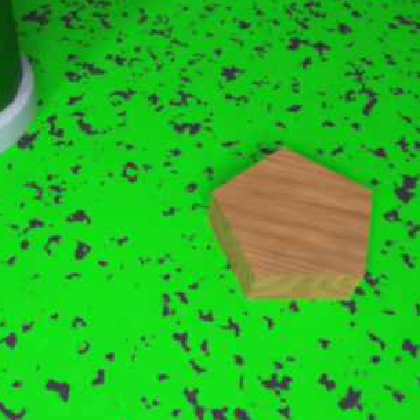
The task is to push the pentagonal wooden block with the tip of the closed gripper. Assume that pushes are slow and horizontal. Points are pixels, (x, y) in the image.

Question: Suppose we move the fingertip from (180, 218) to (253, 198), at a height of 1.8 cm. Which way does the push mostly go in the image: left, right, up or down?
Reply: right

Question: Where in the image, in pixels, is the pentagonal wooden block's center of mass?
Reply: (291, 226)

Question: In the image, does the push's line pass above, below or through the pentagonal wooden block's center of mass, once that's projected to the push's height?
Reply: Above it

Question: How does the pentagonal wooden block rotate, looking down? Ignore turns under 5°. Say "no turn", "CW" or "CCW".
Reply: CW
